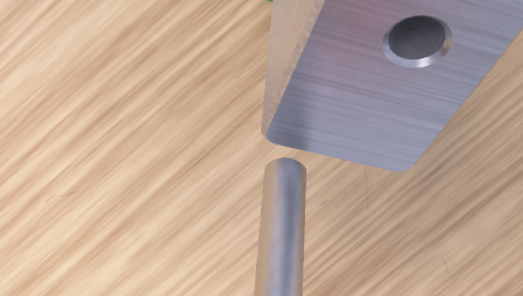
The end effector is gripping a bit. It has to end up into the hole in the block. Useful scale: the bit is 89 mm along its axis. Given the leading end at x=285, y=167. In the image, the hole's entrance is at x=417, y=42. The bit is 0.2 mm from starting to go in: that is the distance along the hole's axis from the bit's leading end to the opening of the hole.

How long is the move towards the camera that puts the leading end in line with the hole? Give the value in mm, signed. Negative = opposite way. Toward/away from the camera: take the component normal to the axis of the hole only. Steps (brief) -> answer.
Leading end at x=285, y=167, hole at x=417, y=42
Gap along the axis ≈ 0.2 mm
Pushed straight in, it lands at x=285, y=167
Its miss has a component of 120.1 px away from the camera
Scale that way ≈ 3.66 px/mm
Offset = 120.1 / 3.66 = 32.8 mm
Answer: 32.8
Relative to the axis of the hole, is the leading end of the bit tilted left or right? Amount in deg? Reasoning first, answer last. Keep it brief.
Leading end at x=285, y=167
20 mm back along its center line: x=280, y=253
If it were straight, that would be at x=280, y=253
The difference has a component of 0.0 px right
At about 5.33 px/mm, that's 0.0 / 5.33 = 0.0 mm
Its rear end leans asin(0.0 / 20) = 0° that way
Answer: 0 degrees
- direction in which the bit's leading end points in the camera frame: [0.05, -0.79, 0.61]
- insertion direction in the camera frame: [0.05, -0.79, 0.61]
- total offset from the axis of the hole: 40.6 mm
